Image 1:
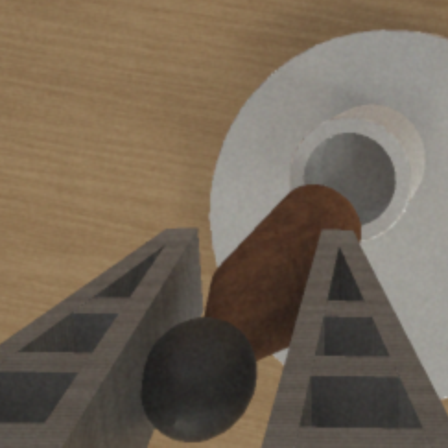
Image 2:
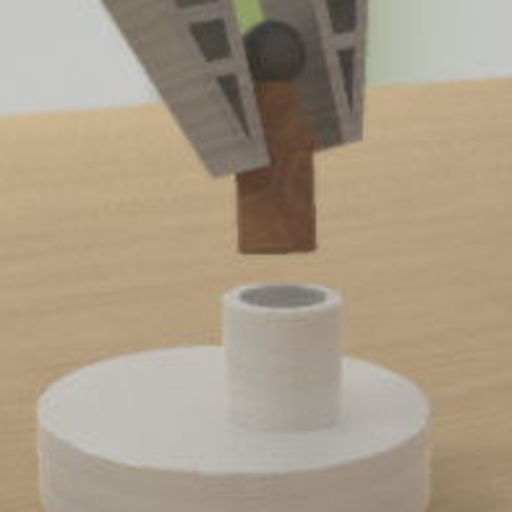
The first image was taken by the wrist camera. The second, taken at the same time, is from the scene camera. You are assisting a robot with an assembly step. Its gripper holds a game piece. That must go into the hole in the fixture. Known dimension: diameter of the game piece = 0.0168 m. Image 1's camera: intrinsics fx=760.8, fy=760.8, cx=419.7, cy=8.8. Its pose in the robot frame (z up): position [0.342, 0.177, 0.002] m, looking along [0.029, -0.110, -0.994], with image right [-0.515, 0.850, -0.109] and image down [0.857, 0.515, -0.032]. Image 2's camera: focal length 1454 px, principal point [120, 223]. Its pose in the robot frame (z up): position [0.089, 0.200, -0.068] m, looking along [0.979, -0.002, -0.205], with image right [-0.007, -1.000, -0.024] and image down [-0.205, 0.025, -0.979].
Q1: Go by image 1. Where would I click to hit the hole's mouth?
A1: [349, 179]

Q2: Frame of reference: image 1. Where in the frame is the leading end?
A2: [319, 224]

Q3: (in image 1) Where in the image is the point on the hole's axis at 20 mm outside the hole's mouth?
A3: [325, 202]

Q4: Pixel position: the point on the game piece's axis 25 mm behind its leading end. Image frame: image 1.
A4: [259, 301]

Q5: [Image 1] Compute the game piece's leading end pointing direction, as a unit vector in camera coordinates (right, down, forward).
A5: [0.25, -0.21, 0.95]

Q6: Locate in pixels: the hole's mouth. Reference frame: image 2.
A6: [282, 296]

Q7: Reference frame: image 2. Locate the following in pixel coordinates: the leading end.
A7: [277, 252]

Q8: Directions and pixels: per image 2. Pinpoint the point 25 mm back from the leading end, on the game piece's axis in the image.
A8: [273, 136]

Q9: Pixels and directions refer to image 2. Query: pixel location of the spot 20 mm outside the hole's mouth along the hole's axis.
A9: [282, 202]

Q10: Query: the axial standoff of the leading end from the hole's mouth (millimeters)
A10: 7.6

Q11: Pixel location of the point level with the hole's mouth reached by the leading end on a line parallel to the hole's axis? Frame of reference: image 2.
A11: [277, 286]

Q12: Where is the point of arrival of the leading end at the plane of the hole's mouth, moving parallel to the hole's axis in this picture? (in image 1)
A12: [329, 215]

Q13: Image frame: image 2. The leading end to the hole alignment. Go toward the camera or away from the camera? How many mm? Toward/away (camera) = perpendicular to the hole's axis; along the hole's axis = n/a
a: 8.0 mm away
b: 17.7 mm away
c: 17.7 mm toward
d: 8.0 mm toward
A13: d

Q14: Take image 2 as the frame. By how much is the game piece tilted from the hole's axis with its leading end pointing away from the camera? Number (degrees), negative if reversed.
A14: -16.1

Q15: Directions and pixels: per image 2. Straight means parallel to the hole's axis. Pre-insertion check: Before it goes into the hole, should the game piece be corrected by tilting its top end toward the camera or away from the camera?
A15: Its top end should be tilted 16.1° toward the camera.

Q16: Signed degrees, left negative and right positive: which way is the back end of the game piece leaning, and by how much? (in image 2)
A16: -1.8°

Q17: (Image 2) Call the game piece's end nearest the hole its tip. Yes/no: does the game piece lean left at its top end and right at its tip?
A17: yes

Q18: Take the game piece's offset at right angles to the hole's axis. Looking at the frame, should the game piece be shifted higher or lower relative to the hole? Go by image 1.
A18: Higher

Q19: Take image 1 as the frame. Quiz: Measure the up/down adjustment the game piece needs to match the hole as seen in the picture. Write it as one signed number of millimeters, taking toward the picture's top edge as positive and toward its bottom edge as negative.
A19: +7.0 mm

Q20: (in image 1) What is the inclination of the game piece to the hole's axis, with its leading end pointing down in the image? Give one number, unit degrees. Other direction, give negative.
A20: -13.8

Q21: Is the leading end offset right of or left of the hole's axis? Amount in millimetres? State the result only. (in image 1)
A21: 4.0 mm left

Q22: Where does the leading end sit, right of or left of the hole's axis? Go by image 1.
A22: left
